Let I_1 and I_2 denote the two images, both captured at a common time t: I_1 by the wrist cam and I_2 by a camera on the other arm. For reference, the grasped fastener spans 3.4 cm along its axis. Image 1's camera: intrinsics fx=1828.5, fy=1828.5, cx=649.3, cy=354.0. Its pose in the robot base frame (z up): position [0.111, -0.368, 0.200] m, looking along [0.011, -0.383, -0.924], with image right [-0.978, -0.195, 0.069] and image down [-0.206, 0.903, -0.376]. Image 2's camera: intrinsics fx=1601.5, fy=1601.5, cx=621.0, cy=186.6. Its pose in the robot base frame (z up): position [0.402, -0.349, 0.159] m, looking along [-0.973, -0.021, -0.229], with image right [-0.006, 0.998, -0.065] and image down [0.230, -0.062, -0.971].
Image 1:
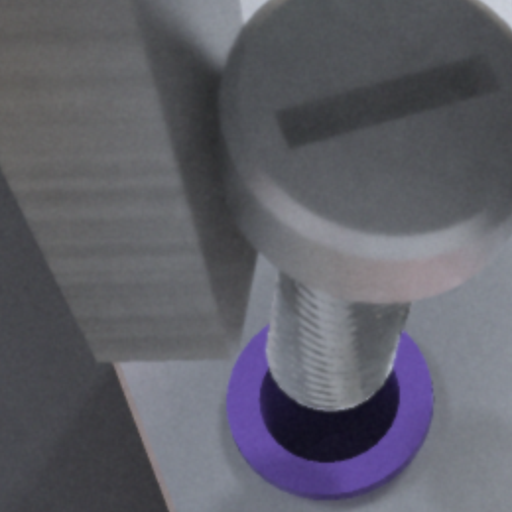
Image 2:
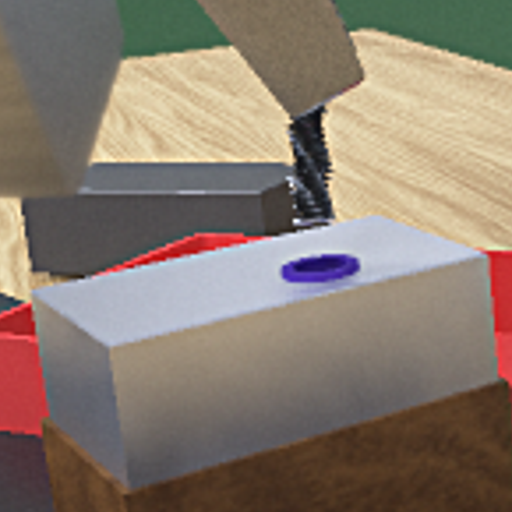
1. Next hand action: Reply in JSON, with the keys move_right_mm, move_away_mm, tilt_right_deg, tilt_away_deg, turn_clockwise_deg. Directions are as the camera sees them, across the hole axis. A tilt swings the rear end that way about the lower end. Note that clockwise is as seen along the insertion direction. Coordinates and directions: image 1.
{"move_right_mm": -0.6, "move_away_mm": 0.2, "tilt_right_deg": -9, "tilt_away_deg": 4, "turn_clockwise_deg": 0}

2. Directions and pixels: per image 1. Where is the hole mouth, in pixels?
[329, 396]

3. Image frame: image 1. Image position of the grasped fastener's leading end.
[329, 353]

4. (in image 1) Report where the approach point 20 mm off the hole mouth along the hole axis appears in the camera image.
[297, 270]

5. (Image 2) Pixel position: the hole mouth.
[319, 265]

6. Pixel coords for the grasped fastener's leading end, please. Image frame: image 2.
[315, 221]

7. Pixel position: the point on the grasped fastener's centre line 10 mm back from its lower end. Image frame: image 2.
[310, 164]

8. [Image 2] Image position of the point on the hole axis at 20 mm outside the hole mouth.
[307, 153]

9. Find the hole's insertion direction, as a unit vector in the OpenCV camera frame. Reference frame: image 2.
[0.07, 0.97, 0.23]

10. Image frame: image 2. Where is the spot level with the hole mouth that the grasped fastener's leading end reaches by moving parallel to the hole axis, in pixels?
[319, 264]

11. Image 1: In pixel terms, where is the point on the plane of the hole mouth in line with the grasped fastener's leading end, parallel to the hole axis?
[340, 396]

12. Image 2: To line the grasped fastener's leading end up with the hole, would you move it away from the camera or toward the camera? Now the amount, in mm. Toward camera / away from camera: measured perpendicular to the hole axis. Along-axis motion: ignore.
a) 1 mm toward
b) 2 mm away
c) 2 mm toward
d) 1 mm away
a

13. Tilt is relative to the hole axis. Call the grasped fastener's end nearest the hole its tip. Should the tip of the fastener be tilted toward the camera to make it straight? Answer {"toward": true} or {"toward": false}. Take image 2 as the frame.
{"toward": false}

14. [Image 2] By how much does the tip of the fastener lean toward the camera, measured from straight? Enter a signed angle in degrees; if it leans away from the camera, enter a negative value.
10°
